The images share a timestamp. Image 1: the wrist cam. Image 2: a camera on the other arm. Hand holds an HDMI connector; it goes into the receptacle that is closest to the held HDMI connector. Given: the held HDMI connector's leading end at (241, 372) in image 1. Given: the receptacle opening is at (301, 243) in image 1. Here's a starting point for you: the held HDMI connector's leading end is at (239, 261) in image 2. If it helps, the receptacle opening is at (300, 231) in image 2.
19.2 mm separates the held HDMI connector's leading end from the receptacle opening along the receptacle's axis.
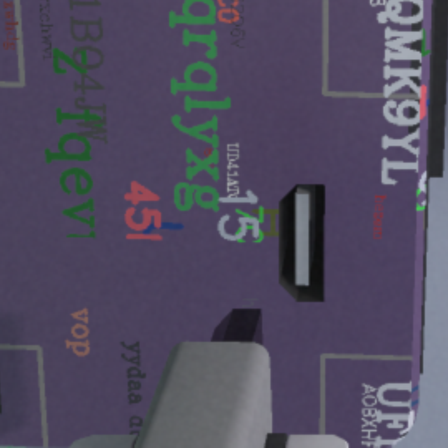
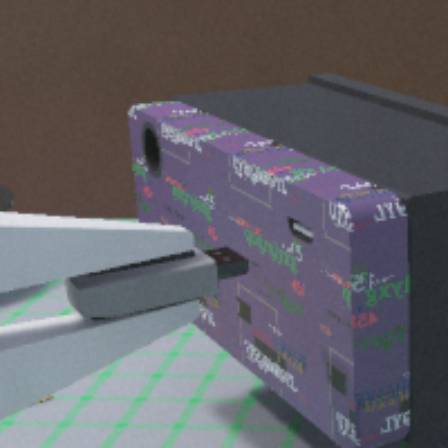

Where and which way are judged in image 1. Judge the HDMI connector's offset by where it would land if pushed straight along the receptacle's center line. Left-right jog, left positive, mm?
-3.4 mm

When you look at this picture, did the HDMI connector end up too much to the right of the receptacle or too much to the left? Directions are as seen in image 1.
left

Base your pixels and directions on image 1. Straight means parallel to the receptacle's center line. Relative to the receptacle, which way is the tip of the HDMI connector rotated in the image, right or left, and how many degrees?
Right, 2 degrees

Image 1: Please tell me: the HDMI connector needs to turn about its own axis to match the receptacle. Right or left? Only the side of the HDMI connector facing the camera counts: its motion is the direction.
right

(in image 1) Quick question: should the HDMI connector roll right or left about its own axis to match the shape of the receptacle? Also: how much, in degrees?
2 degrees right

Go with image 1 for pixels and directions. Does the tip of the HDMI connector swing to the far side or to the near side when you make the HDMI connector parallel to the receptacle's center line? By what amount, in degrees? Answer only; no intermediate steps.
2 degrees to the near side

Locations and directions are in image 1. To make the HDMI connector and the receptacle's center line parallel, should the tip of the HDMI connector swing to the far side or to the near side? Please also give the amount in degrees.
2 degrees to the near side

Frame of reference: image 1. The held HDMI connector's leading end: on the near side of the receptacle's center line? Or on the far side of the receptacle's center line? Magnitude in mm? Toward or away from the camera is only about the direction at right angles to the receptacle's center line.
3.4 mm to the far side

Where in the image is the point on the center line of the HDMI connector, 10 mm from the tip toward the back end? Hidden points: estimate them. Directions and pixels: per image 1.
(222, 437)

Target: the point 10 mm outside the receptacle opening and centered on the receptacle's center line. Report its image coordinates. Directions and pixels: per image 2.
(266, 237)

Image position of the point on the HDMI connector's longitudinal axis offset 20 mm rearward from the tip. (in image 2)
(162, 277)

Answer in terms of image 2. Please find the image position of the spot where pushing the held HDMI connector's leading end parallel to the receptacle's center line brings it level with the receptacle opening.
(305, 248)

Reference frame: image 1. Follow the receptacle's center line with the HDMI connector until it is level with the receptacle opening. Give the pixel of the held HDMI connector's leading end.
(265, 265)

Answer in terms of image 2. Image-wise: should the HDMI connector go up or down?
Up

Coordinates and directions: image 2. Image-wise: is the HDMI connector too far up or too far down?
Too far down

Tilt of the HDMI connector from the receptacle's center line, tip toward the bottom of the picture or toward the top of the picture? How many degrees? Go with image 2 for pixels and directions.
1 degree up
